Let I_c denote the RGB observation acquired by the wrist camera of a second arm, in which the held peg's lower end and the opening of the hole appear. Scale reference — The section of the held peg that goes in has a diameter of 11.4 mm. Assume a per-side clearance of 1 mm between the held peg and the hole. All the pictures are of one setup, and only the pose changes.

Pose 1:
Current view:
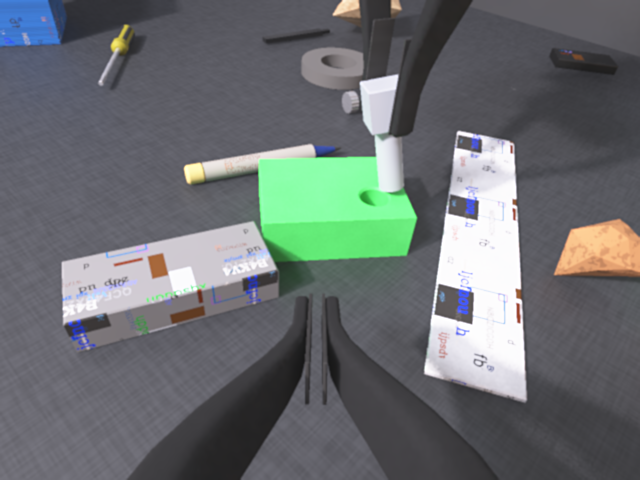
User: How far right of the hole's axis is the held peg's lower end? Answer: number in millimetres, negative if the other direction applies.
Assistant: +6.7

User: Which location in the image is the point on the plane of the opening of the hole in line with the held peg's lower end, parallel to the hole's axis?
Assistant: x=389, y=192

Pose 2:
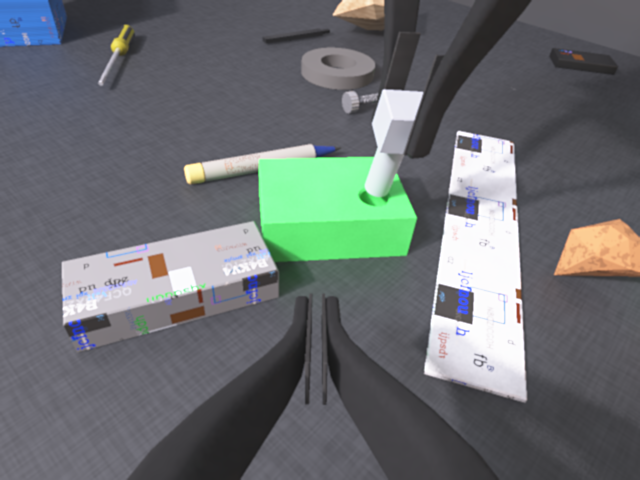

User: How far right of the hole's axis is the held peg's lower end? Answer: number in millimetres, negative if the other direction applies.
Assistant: +0.4

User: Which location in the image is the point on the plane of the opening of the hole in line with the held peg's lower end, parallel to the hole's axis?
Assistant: x=375, y=194

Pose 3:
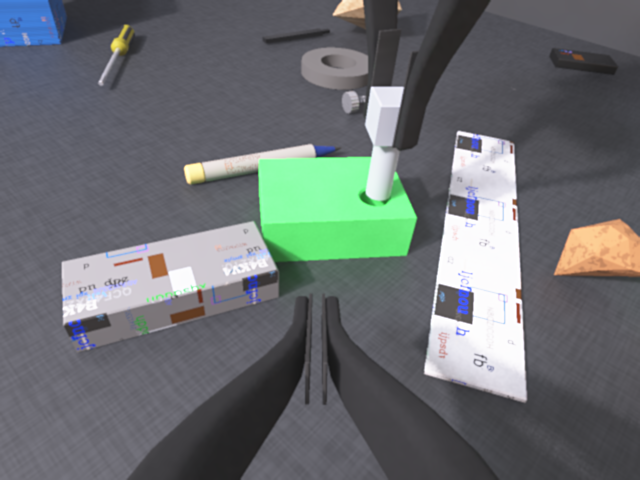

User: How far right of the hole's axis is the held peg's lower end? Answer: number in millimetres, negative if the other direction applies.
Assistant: +1.3

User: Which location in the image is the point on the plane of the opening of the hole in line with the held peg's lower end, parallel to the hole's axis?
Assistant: x=377, y=195

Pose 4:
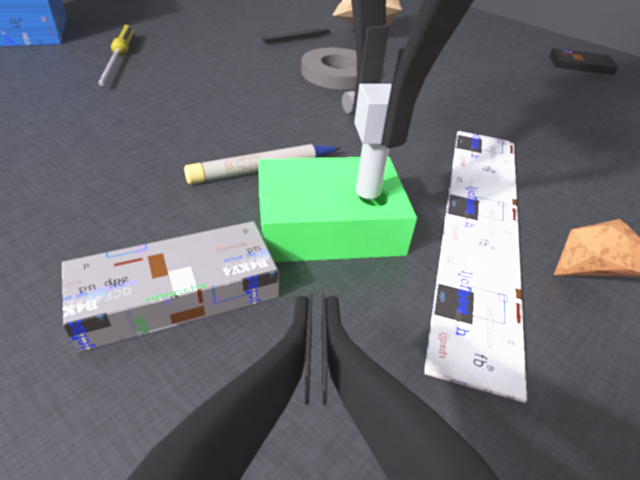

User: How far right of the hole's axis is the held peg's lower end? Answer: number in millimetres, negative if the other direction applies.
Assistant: -3.3

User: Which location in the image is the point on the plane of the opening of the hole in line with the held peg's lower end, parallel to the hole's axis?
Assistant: x=367, y=195

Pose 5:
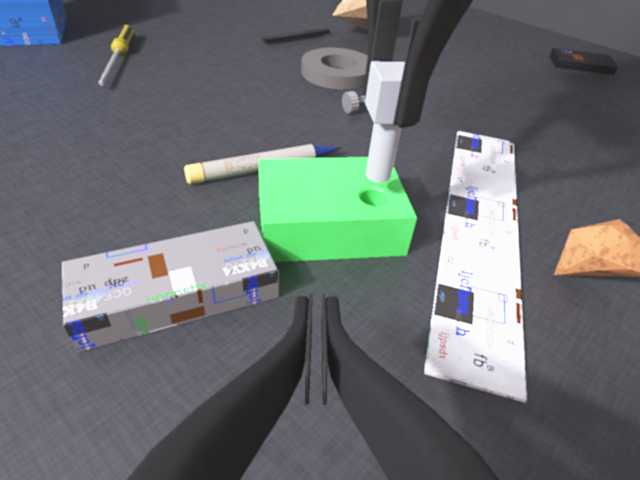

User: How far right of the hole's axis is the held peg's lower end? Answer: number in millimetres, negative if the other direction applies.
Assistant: 0.0

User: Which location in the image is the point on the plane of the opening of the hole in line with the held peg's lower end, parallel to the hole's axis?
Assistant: x=374, y=196
